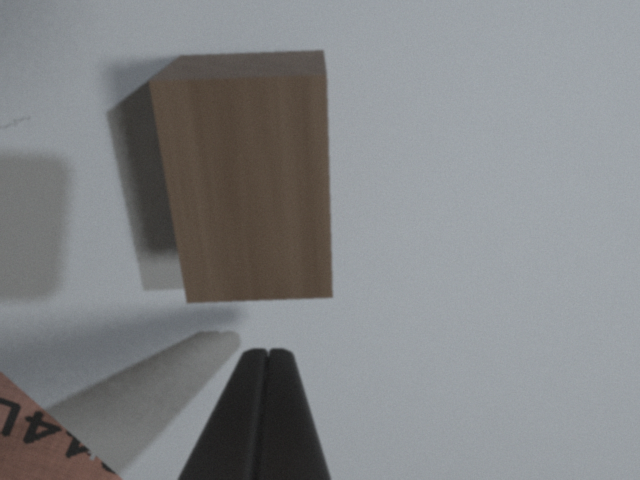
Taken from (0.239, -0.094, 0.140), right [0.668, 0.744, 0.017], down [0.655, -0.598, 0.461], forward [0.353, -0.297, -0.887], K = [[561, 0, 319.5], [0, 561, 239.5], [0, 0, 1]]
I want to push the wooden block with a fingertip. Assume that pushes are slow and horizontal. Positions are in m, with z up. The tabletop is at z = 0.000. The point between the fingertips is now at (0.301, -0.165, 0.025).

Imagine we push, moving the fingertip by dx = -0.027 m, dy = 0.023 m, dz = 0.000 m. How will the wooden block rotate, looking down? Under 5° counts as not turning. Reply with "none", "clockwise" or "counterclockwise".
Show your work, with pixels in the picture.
The push goes from (268, 355) to (256, 232).
In the picture, it goes mostly up.
The center of mass is at (255, 175). Projected to the push's height, it's at (251, 192).
The push's line passes through the center of mass.
Pushing up, through the center of mass, slides it with almost no turn.
Answer: none
